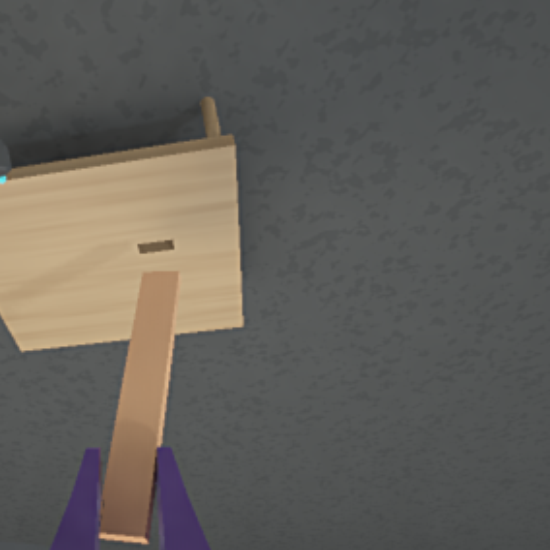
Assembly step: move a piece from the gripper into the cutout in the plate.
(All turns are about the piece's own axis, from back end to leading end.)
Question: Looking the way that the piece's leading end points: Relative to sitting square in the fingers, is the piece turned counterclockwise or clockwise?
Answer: Counterclockwise
